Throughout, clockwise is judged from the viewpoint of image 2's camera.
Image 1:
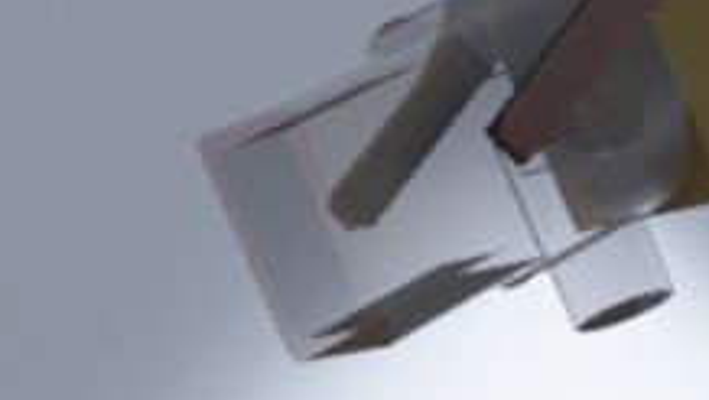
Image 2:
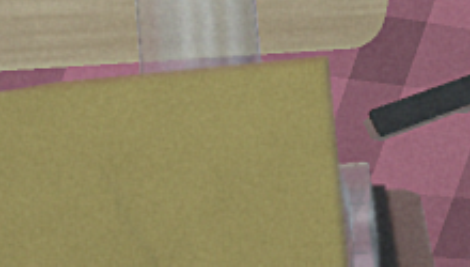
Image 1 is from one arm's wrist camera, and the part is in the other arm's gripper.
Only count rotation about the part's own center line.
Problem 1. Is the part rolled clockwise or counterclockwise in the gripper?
counterclockwise

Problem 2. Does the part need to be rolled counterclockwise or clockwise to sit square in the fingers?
clockwise
